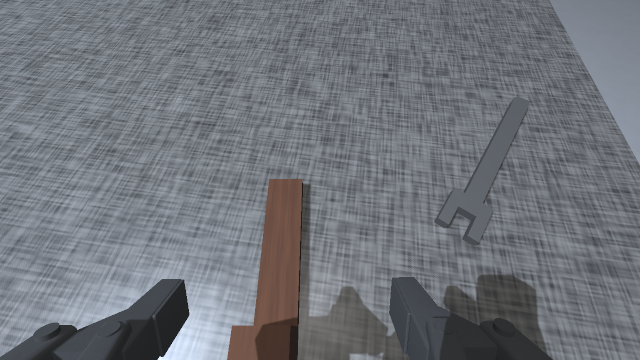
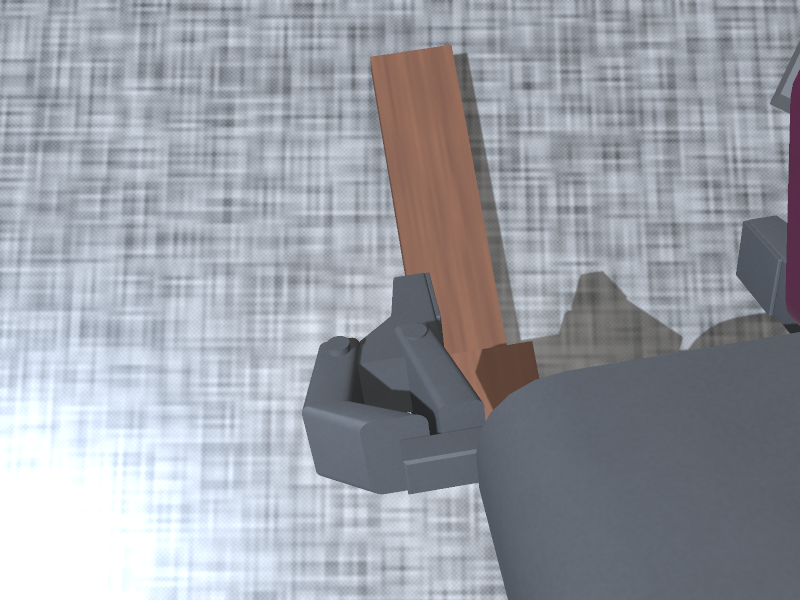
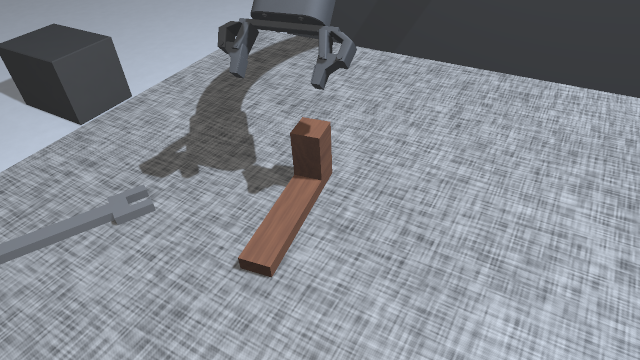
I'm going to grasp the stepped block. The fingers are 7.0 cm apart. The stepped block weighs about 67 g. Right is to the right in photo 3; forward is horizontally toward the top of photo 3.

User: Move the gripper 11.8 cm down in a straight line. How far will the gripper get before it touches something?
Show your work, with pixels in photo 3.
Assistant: Path of the gripper's tip: [275, 80] to [288, 183]
Height above the table: 12.4 cm to 0.6 cm
After 5.7 cm, a finger hits the stepped block at [319, 137].
Answer: About 5.7 cm
